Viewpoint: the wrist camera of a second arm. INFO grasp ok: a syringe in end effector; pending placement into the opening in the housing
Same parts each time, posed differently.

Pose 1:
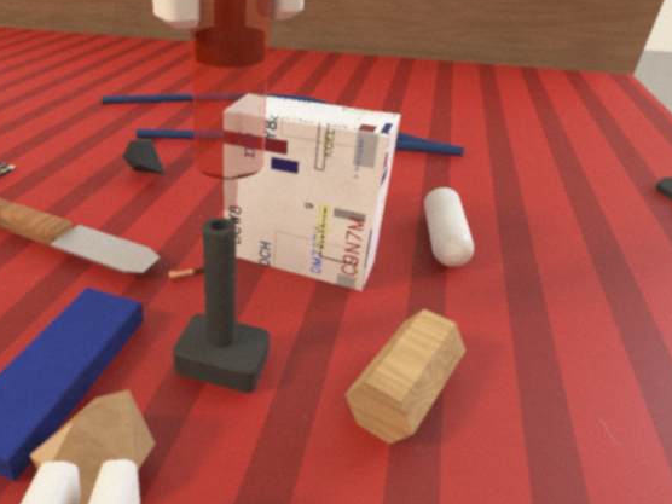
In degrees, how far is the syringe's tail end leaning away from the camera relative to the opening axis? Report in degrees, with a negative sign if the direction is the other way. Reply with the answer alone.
-1

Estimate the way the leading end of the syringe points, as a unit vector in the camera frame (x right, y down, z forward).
[0.01, 0.84, 0.55]

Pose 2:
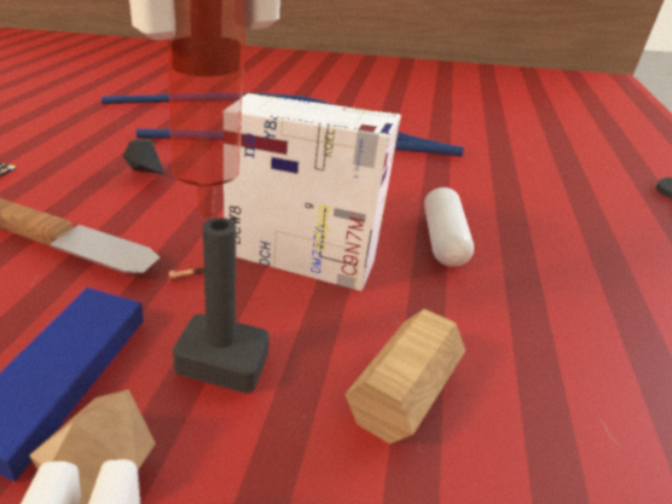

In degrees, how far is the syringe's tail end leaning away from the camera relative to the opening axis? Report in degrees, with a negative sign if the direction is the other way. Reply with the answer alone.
0

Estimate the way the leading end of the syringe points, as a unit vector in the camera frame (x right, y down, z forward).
[-0.02, 0.85, 0.53]

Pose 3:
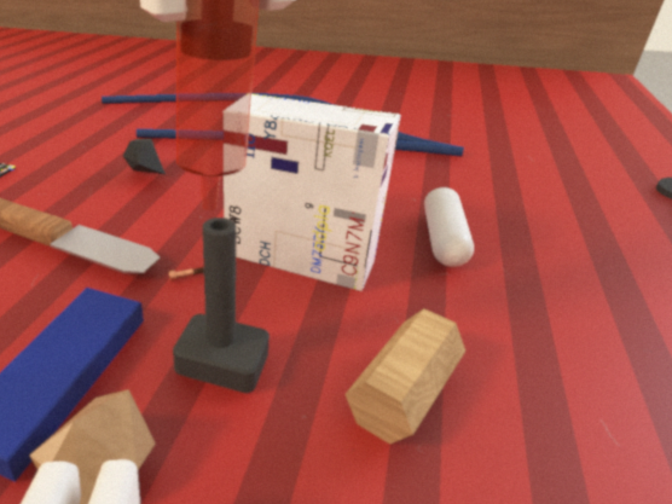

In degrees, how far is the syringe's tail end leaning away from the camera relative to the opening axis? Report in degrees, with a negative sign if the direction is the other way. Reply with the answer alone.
0

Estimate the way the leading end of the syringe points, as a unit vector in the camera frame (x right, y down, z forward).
[-0.05, 0.85, 0.52]

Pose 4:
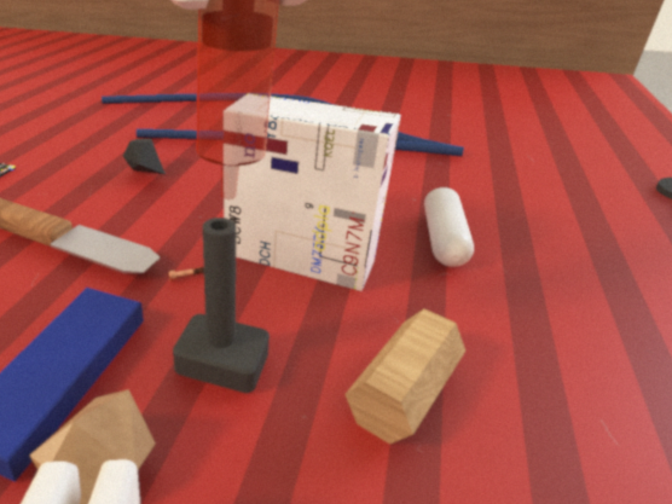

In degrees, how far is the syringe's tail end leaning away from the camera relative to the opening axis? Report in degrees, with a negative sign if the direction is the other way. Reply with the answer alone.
-1

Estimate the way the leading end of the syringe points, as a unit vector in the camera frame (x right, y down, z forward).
[-0.03, 0.84, 0.54]

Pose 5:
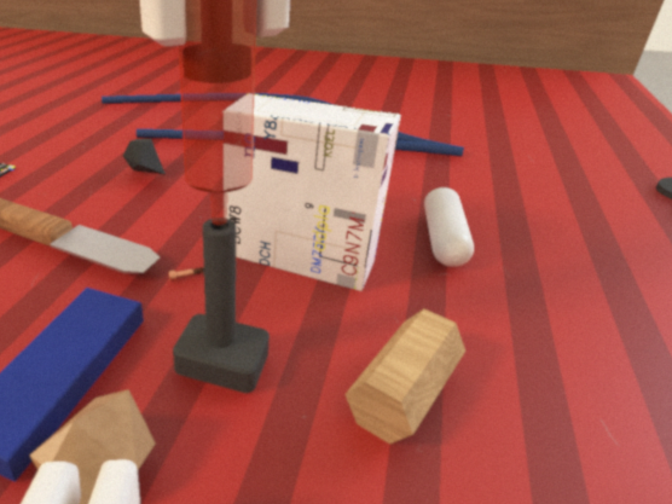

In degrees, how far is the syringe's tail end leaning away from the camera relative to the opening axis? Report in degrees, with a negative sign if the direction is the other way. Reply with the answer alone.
+1

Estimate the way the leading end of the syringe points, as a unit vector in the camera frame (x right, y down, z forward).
[0.01, 0.86, 0.52]

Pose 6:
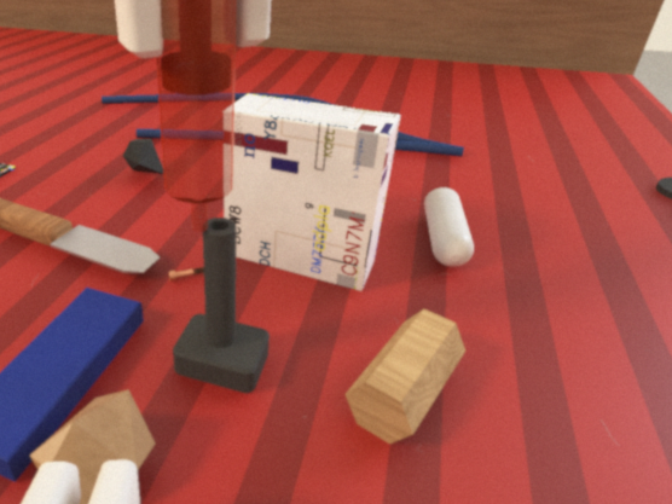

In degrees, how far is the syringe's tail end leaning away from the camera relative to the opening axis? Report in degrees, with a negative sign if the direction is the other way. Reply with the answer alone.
-2

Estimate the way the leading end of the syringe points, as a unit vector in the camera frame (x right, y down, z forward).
[0.00, 0.83, 0.56]
